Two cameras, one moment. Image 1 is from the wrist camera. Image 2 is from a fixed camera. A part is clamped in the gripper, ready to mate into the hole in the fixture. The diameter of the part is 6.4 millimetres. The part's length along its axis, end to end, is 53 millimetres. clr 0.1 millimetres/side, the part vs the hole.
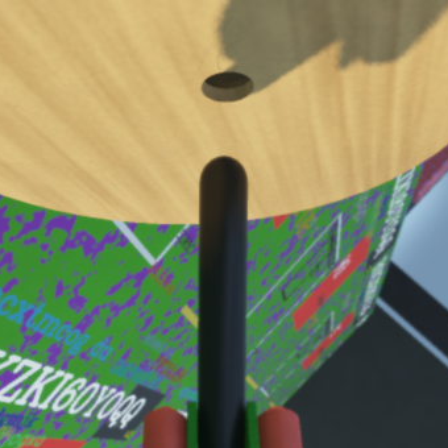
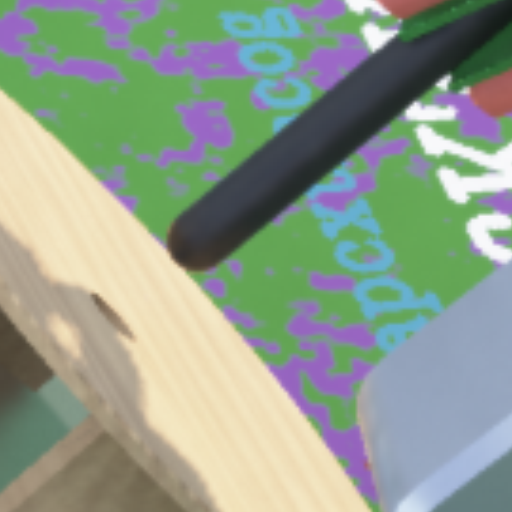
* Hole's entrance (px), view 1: (227, 87)
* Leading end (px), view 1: (223, 158)
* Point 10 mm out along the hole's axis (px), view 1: (226, 171)
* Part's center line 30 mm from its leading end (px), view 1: (221, 392)
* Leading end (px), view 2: (174, 260)
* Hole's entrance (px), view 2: (112, 316)
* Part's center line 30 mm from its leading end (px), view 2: (410, 64)
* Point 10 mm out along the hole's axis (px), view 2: (188, 250)
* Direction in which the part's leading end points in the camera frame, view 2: [-0.73, 0.60, 0.33]
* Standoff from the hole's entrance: 8.0 mm
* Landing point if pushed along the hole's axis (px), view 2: (113, 314)
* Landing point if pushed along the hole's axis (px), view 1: (224, 92)

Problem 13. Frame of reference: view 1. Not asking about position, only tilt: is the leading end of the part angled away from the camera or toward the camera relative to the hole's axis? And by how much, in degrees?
Away, 3°

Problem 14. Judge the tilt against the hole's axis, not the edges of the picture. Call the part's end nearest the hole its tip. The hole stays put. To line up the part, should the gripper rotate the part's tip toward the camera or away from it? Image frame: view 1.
Rotate the tip 3° toward the camera.

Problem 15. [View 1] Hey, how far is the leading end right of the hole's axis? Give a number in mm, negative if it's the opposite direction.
-0.4

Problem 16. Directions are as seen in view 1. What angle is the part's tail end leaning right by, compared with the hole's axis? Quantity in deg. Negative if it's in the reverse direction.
0

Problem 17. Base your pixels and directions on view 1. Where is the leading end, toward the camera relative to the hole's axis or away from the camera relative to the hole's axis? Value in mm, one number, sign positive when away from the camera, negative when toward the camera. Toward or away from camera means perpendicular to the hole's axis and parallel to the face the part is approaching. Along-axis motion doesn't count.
1.1

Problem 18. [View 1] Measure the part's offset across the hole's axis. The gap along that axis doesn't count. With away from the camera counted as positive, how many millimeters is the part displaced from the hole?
1.1 mm
